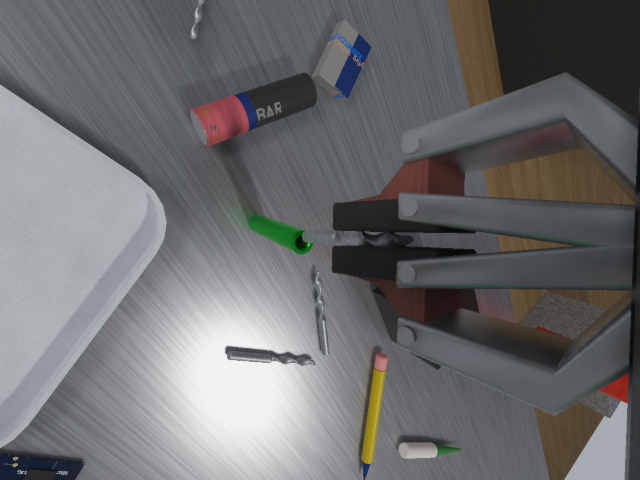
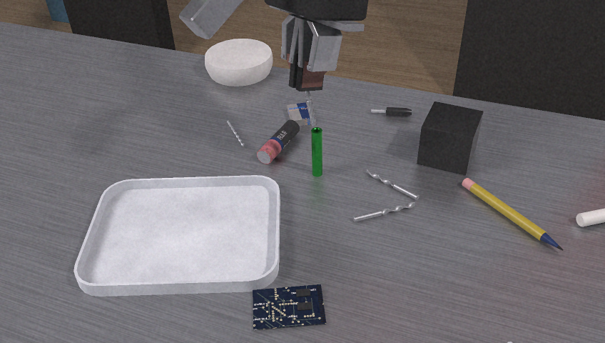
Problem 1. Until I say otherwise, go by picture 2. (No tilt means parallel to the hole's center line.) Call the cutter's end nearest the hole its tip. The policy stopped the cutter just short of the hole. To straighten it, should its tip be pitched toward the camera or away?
Its tip should be pitched away from the camera.
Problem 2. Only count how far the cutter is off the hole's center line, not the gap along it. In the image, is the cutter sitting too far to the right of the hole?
No
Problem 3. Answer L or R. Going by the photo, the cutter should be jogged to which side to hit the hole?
R
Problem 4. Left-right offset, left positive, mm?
2.3 mm
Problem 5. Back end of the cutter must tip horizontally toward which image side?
Right
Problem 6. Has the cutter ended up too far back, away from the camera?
Yes
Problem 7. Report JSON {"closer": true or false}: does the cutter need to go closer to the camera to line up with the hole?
{"closer": true}
